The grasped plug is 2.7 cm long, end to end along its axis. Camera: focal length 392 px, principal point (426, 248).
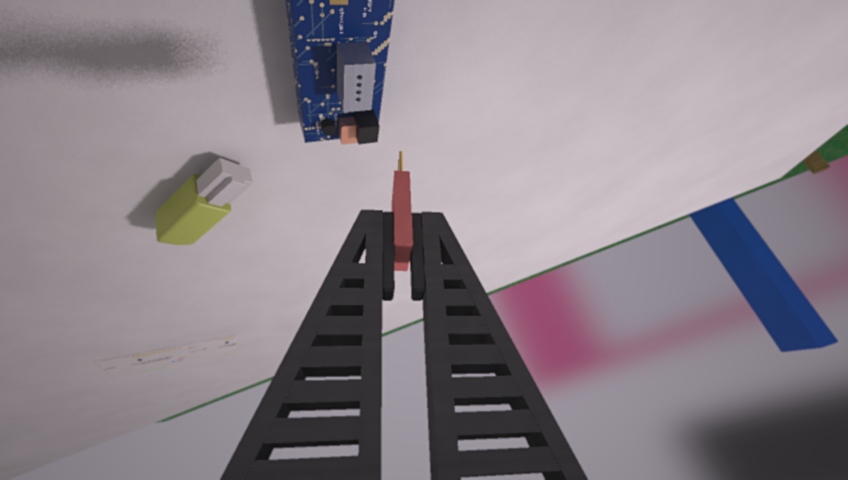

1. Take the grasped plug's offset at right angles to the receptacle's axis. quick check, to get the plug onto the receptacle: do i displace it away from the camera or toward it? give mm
away from the camera, 1 mm
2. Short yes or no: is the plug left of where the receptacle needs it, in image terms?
No
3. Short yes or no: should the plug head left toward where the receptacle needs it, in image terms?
Yes
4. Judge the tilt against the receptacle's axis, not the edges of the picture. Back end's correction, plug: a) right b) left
a
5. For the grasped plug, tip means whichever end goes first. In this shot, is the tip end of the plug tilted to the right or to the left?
It's tilted to the right.
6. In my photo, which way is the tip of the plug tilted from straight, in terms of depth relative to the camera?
Away from the camera
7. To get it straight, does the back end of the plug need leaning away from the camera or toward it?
Away from the camera
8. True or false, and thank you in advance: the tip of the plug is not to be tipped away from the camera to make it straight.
True
